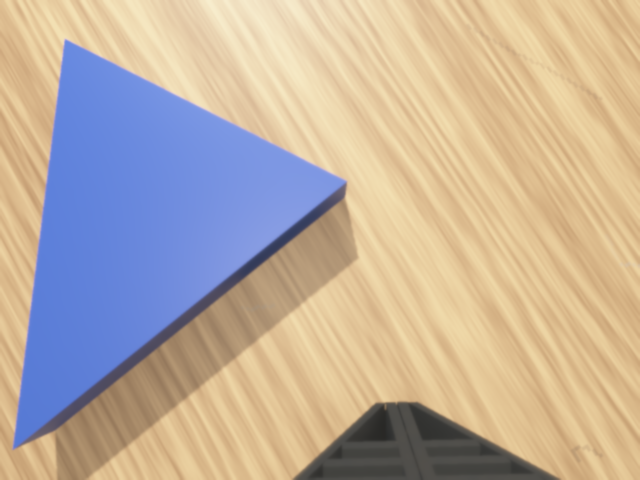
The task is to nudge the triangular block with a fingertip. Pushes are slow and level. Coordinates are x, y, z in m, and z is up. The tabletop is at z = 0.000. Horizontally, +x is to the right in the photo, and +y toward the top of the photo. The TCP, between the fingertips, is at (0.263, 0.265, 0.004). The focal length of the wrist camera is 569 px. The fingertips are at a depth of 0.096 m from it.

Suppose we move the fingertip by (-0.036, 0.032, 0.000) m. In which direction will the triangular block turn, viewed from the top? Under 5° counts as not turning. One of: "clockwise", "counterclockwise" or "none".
none
